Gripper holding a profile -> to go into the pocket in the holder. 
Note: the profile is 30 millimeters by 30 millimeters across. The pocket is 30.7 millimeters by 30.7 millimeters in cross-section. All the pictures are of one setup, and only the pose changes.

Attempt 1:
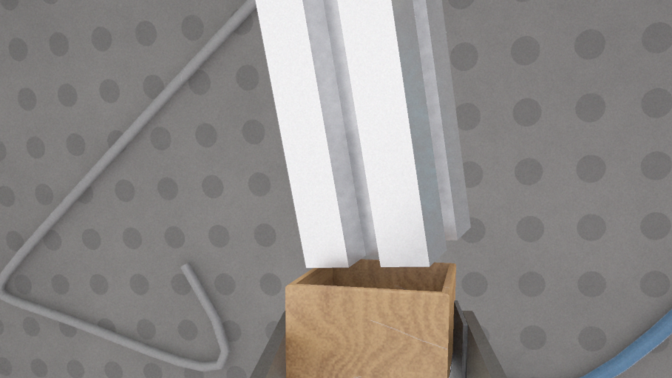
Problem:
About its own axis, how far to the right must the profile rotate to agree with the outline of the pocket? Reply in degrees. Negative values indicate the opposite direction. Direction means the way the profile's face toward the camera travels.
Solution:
15.6
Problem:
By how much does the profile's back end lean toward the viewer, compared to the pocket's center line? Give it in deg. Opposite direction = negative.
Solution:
5.9
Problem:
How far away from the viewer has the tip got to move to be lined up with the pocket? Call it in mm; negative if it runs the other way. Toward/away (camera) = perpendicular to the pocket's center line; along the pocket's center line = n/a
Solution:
-4.0
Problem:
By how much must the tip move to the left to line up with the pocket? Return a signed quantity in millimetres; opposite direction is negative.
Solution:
2.9

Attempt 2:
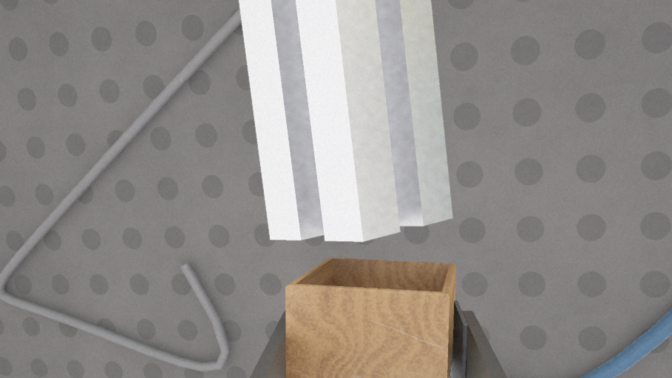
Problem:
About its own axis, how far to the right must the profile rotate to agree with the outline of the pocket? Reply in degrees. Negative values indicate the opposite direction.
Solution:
32.6
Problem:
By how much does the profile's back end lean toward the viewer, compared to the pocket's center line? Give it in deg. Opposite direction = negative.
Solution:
-0.4
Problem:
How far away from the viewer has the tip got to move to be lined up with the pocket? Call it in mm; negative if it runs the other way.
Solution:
-0.2
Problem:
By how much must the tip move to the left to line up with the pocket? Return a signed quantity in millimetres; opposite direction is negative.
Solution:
-4.3

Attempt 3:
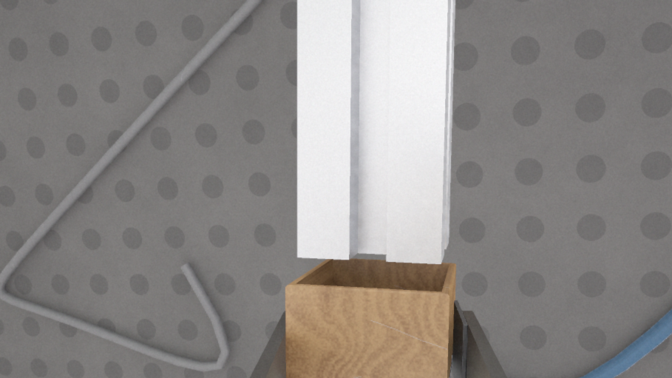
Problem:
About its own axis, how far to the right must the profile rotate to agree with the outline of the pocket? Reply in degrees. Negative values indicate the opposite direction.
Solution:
0.0
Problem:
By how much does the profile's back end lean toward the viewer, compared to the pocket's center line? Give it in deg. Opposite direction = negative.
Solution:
0.0
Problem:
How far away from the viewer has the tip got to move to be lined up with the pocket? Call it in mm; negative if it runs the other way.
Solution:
0.0
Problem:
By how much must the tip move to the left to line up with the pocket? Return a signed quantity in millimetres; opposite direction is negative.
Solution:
0.0
